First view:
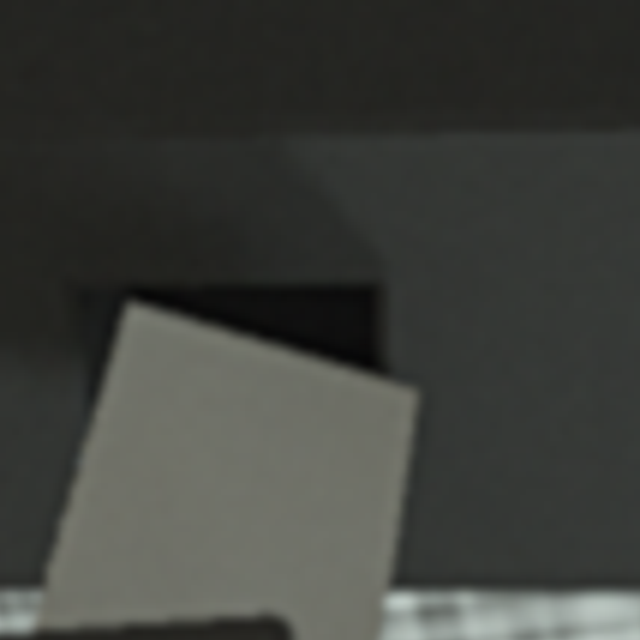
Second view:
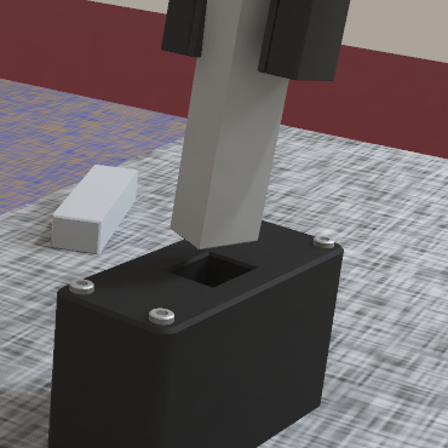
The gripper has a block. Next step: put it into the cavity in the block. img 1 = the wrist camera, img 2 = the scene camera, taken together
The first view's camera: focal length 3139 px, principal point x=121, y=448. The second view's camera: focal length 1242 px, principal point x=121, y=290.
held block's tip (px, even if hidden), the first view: x=246, y=426
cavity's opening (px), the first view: x=230, y=388
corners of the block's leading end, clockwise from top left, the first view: x=138, y=309, x=404, y=391, x=350, y=538, x=93, y=459
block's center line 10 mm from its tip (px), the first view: x=225, y=517
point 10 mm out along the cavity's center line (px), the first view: x=213, y=462
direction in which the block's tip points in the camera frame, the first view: [0.16, -0.56, 0.81]
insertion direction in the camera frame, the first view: [0.14, -0.49, 0.86]
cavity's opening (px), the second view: x=210, y=268
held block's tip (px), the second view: x=213, y=236
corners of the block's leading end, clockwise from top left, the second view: x=173, y=230, x=226, y=223, x=253, y=241, x=199, y=249
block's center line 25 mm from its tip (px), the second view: x=229, y=145
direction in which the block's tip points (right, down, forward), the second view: [-0.13, 0.89, 0.44]
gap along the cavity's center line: 8.0 mm
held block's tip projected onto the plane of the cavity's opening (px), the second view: x=210, y=265
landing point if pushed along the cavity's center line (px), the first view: x=259, y=366
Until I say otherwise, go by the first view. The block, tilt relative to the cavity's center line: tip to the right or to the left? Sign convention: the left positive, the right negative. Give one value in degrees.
0
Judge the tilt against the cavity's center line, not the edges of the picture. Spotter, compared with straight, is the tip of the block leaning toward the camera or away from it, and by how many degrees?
Toward the camera, 5°
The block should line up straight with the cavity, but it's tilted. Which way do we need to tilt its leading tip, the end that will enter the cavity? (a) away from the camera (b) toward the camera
a
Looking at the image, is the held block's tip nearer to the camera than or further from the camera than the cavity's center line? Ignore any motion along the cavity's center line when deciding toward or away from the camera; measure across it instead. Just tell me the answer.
nearer
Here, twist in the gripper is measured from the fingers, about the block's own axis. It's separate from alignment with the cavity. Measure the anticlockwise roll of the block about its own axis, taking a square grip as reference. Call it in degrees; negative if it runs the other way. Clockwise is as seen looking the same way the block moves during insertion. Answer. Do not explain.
-20
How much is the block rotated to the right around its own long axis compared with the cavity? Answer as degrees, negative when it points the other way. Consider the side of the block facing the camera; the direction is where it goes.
+20
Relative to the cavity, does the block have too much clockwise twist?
Yes.
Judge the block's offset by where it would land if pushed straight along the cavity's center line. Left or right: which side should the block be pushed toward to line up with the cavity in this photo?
left
